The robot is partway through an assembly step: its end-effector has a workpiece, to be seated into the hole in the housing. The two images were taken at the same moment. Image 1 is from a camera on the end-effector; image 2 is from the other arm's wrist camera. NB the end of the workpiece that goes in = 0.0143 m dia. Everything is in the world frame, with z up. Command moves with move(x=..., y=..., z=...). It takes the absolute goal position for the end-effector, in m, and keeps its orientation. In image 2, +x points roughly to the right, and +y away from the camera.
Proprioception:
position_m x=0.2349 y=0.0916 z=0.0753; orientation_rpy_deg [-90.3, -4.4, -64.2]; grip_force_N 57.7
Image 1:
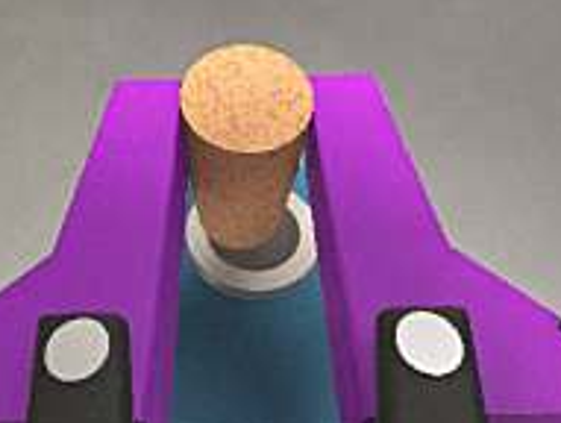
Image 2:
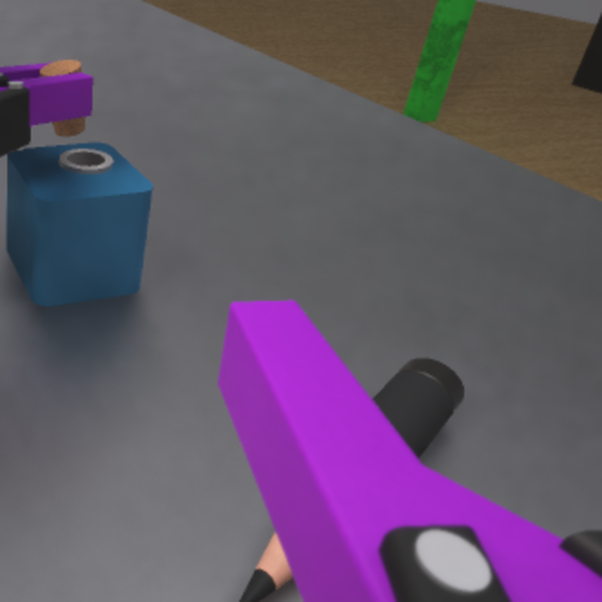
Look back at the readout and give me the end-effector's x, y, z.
x=0.2349 y=0.0916 z=0.0753
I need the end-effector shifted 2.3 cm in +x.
move(x=0.2579, y=0.0916, z=0.0753)
